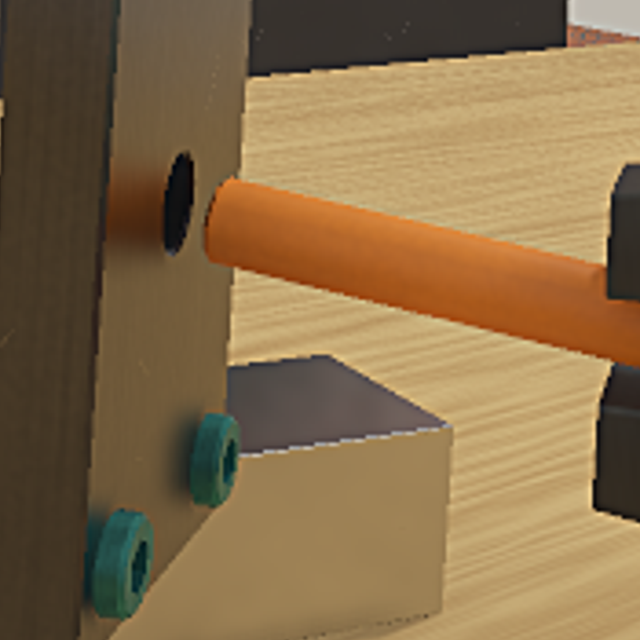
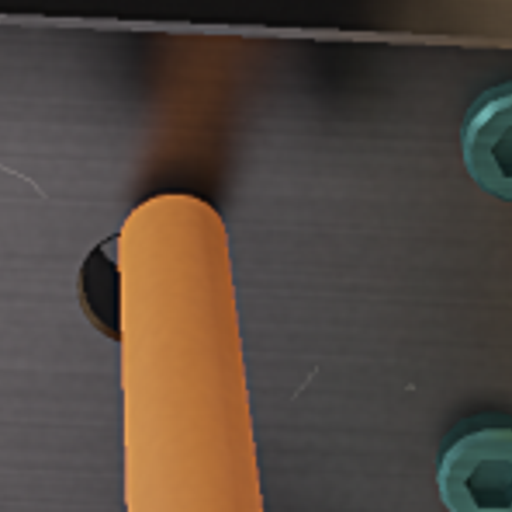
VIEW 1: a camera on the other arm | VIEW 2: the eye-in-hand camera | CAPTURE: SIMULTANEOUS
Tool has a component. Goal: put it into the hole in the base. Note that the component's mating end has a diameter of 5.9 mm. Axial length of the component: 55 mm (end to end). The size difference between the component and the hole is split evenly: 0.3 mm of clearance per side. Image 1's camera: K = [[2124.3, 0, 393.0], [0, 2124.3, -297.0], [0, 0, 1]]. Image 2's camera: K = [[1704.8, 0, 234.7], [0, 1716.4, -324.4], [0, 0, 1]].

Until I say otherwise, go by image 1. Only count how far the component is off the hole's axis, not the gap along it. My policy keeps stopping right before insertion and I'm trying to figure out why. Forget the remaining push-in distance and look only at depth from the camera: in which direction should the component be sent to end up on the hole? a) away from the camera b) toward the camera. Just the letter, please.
b
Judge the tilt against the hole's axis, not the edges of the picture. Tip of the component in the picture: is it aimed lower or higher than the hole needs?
higher
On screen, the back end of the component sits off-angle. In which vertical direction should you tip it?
Up
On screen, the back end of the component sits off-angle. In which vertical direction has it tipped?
Down
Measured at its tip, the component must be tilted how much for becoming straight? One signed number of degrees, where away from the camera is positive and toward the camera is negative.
-3°
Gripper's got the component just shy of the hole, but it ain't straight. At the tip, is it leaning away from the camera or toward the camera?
Away
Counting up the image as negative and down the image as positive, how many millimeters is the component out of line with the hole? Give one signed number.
+0.8 mm
